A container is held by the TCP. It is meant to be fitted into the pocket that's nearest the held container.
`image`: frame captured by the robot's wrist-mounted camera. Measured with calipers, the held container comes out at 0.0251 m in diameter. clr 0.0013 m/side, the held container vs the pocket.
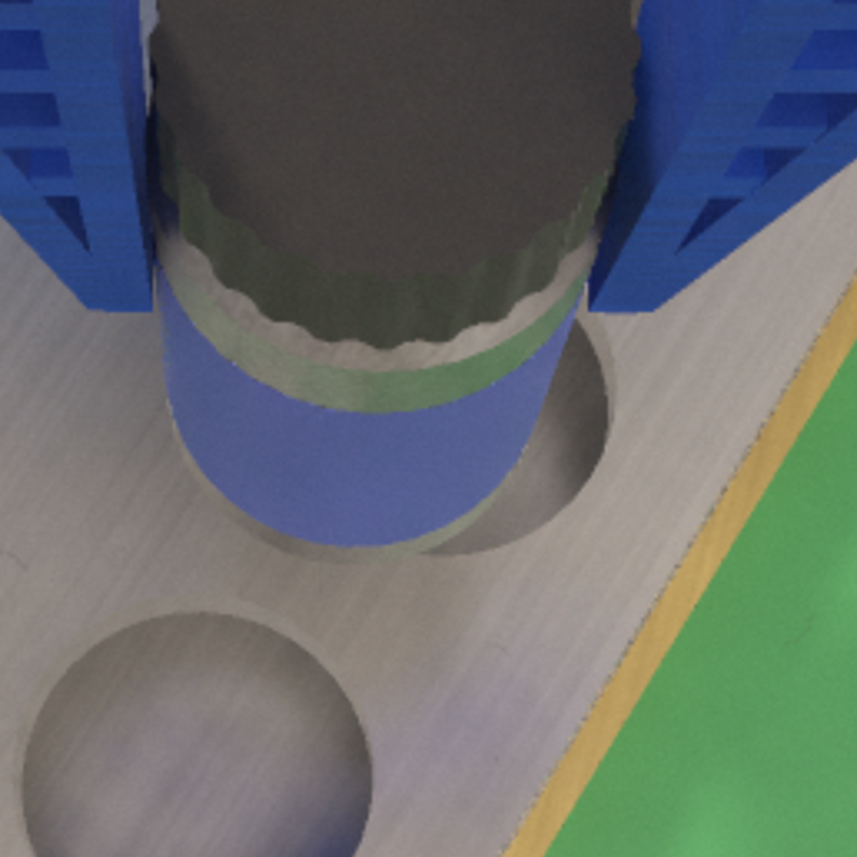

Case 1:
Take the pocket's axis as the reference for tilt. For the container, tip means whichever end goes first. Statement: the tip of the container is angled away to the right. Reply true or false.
false
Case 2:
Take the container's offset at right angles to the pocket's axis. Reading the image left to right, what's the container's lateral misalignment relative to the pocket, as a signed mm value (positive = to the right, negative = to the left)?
-7.4 mm
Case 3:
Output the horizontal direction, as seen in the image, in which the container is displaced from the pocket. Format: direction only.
left
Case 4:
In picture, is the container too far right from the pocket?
No
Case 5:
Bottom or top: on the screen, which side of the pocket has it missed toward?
bottom
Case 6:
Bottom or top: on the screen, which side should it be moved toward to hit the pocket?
top
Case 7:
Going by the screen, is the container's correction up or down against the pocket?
The correction is up on the screen.
